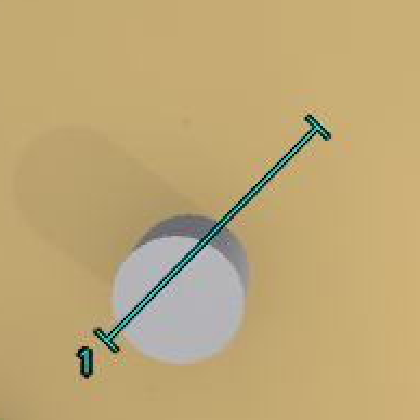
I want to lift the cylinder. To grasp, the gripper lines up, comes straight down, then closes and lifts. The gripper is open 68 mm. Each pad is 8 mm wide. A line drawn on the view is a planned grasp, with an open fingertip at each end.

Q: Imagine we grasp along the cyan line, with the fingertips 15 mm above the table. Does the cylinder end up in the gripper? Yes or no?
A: Yes
